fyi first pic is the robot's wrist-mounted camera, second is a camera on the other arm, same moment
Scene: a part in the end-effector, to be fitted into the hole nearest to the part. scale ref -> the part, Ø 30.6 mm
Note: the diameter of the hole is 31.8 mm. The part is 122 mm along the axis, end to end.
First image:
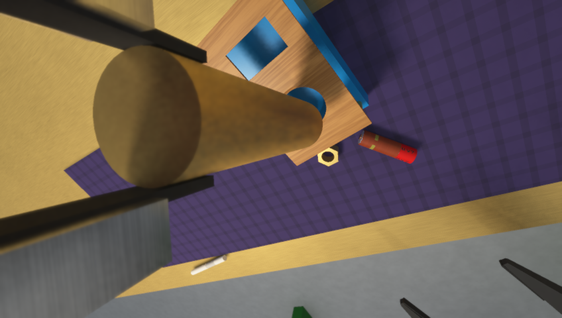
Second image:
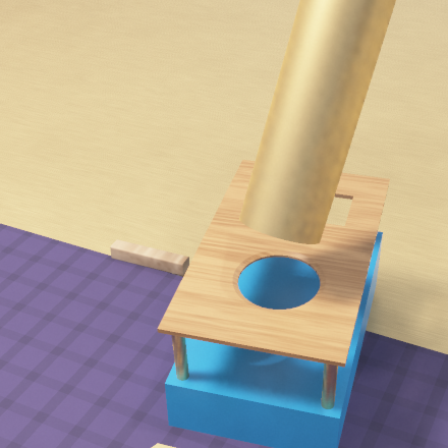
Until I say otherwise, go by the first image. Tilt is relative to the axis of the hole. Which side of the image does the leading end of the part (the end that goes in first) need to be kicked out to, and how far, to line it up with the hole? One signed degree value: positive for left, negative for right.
16°

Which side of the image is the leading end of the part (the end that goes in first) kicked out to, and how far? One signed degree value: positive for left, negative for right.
-16°

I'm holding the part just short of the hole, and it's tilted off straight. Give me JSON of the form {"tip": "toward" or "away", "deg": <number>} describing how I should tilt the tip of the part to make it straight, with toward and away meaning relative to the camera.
{"tip": "toward", "deg": 26}

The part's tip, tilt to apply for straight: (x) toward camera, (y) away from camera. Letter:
x
